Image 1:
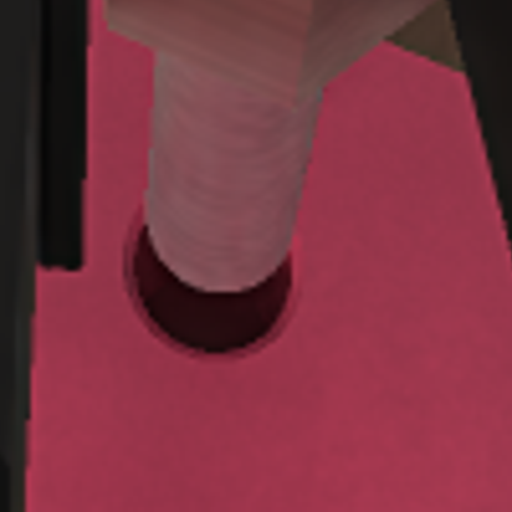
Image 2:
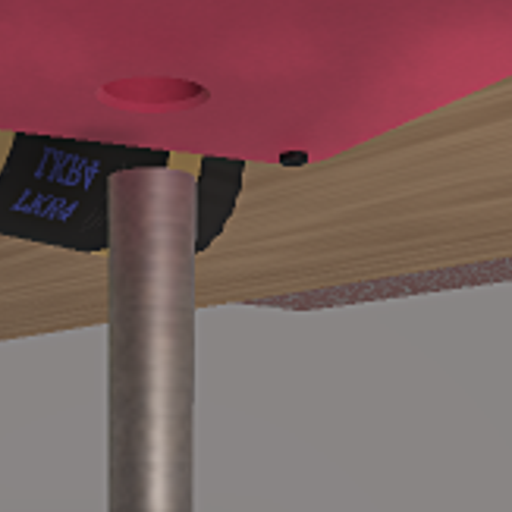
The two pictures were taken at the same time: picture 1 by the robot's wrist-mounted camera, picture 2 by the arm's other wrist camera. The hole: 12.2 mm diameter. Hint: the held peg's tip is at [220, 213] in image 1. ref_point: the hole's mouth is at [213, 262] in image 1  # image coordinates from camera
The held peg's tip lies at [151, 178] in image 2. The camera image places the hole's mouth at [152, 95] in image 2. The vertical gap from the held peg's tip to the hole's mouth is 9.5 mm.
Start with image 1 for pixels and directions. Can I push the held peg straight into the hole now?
Yes. It's lined up and straight, so slide it straight in.
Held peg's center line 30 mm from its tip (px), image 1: [244, 36]
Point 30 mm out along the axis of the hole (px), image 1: [236, 104]
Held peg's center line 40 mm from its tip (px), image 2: [150, 507]
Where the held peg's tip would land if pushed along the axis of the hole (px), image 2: [152, 96]
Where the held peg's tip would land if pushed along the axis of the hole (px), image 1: [213, 258]
